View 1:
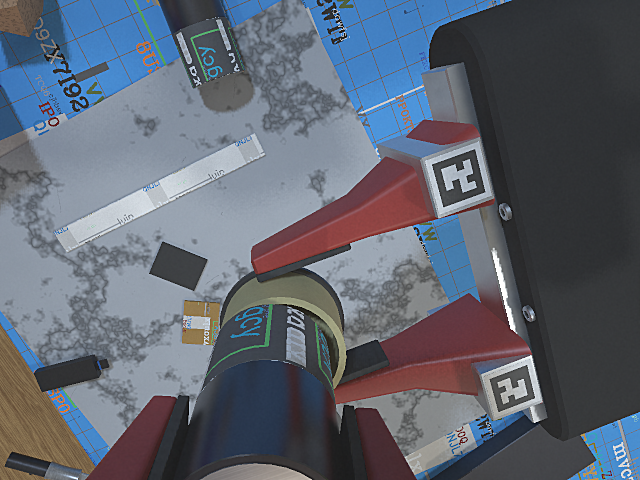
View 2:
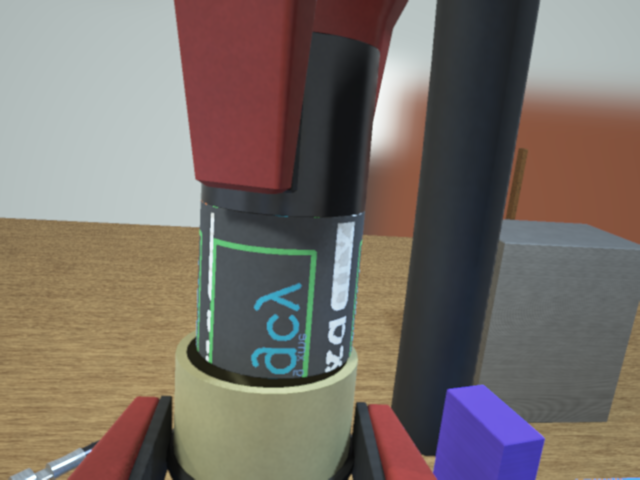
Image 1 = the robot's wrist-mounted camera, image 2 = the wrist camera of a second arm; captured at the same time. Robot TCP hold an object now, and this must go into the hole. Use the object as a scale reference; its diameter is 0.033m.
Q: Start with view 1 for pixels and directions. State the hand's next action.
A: Shift the object 2.8 mm right. Then guide it straight in.
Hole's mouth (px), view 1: (280, 357)
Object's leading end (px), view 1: (271, 356)
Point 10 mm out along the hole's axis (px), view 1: (280, 376)
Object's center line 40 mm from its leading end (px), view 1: (263, 452)
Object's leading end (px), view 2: (274, 344)
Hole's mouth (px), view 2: (268, 349)
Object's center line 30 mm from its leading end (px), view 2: (283, 205)
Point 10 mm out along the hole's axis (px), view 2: (271, 303)
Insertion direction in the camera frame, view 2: [-0.08, 0.98, 0.20]
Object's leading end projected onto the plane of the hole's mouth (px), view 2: (274, 344)
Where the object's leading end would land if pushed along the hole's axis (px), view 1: (271, 356)
